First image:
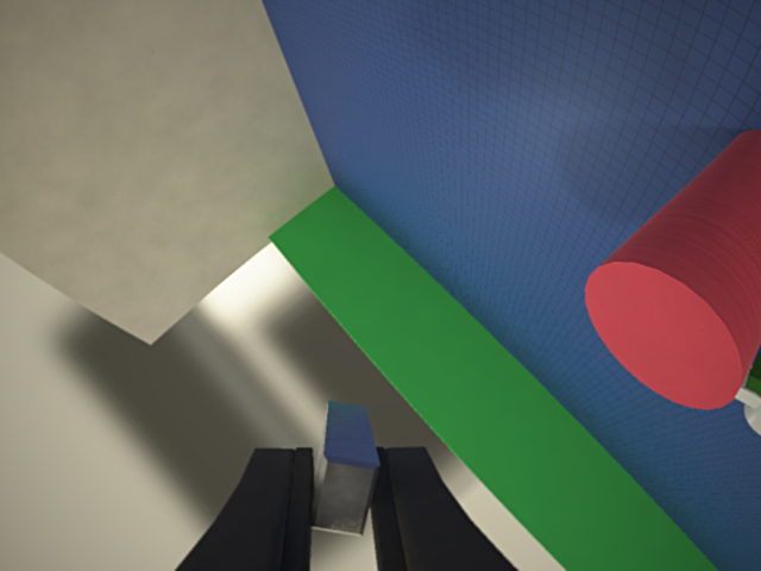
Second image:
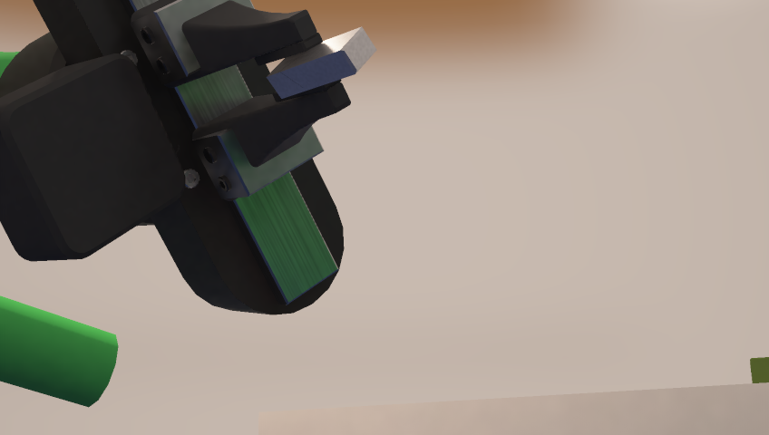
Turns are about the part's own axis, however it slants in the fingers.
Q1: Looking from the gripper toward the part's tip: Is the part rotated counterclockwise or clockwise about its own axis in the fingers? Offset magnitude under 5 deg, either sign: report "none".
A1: Clockwise
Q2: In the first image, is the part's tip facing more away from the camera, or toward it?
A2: Away
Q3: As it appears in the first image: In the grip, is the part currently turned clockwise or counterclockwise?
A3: Clockwise
